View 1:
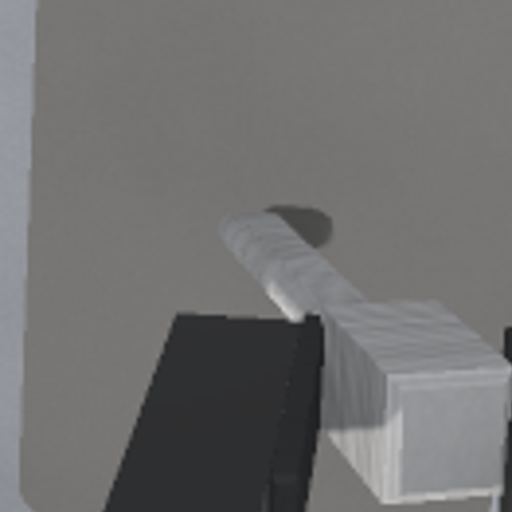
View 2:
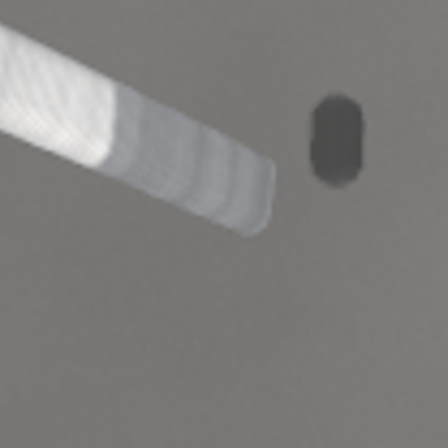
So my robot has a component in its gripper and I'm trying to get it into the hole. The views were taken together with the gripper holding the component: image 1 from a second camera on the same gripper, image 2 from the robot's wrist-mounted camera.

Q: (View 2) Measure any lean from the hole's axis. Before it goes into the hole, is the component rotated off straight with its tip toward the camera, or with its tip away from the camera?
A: It's rotated with its tip toward the camera.
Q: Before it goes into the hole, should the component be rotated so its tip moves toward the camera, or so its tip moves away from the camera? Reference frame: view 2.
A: It should be rotated so its tip moves away from the camera.
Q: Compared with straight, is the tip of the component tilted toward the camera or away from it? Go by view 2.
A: The tip is tilted 8° toward the camera.
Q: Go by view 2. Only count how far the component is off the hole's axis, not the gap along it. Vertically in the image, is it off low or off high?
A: Low
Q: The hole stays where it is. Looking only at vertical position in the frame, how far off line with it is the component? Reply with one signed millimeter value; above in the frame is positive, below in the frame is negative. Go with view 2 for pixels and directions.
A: -3.1 mm
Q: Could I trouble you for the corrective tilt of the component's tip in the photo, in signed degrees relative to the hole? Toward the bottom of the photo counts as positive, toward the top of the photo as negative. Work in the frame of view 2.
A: -20°
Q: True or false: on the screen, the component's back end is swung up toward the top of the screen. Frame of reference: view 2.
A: True
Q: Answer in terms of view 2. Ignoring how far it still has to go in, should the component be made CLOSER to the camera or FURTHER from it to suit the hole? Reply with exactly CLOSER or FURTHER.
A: CLOSER
